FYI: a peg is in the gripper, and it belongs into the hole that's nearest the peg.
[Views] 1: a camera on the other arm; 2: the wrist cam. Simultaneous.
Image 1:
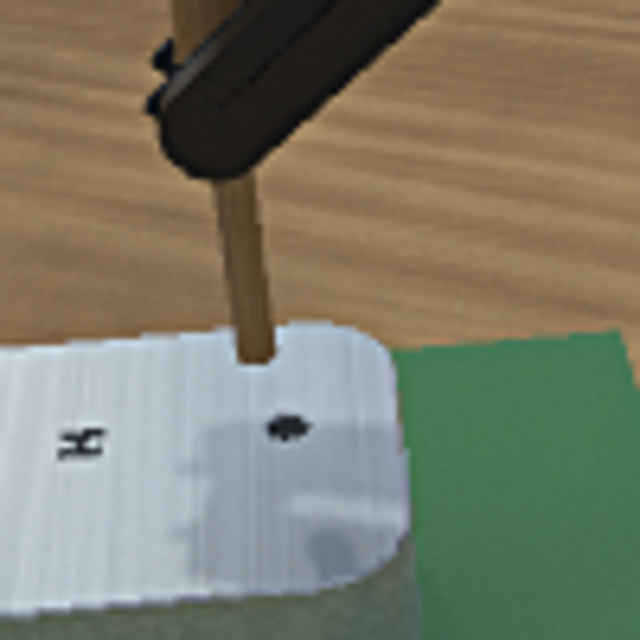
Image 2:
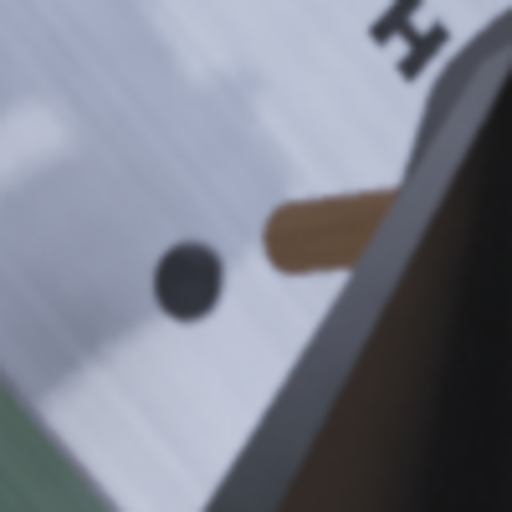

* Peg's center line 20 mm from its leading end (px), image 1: (235, 196)
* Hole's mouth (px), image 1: (287, 425)

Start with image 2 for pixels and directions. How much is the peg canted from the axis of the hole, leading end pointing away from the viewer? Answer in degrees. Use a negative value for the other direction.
-3
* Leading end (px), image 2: (293, 238)

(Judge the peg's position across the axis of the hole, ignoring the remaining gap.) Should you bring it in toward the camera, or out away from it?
In toward the camera
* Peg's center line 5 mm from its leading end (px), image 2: (337, 232)
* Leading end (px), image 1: (256, 354)

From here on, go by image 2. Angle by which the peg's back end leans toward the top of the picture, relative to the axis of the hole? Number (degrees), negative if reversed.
-1
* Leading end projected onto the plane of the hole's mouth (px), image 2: (217, 251)
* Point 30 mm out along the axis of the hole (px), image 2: (440, 240)
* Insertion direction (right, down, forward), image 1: [0.06, 0.89, 0.44]
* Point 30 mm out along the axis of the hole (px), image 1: (264, 197)
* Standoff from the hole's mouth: 9.9 mm
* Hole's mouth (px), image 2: (190, 280)
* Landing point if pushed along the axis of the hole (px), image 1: (264, 427)

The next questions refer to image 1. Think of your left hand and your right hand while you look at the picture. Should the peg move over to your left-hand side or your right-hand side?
It should move over to the right-hand side.

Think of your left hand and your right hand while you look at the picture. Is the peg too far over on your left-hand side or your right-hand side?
It's too far over on the left-hand side.
